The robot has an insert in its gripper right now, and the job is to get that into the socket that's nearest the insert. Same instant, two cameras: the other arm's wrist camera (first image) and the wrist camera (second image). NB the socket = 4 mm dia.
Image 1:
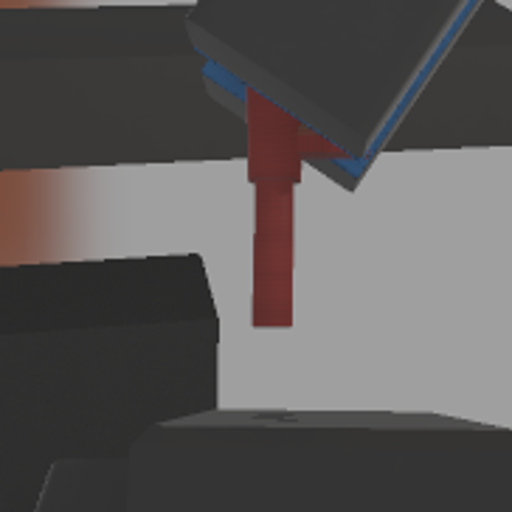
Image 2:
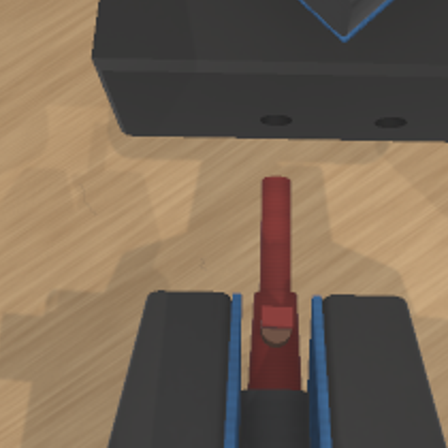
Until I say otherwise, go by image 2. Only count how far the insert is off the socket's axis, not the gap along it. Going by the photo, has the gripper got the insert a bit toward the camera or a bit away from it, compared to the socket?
A bit away from the camera, 1 mm.

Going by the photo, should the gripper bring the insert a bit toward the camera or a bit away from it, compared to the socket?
A bit toward the camera, 1 mm.

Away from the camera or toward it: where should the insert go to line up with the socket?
Toward it
